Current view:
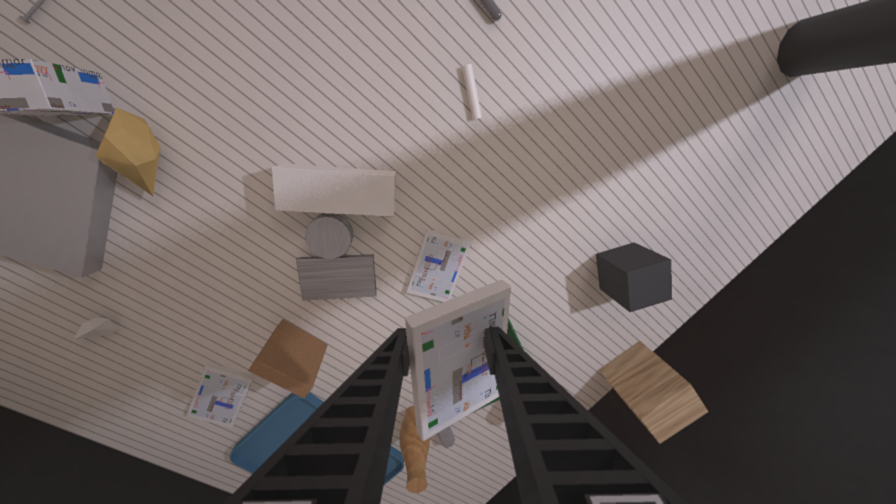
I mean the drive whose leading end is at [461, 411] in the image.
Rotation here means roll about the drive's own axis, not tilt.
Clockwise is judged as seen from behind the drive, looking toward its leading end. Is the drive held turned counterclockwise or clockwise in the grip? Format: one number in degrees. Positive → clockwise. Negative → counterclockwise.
-31
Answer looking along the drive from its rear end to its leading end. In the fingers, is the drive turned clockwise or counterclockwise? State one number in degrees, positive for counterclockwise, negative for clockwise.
31
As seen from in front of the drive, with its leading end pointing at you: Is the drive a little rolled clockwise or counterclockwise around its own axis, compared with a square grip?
clockwise
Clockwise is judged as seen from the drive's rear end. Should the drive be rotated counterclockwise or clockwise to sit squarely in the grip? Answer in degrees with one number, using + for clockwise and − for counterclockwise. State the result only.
31
